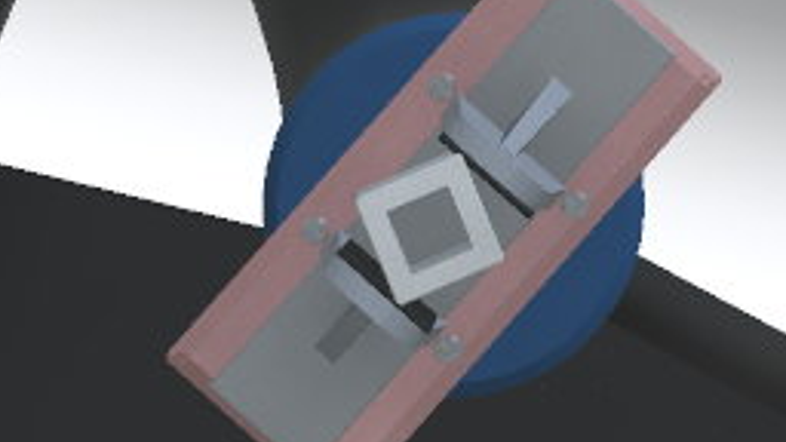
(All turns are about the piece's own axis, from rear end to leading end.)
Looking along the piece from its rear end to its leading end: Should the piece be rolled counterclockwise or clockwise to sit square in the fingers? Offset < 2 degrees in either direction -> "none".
clockwise
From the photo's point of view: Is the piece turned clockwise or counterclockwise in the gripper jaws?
clockwise
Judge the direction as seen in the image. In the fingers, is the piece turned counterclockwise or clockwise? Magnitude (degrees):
clockwise, 25.7 degrees
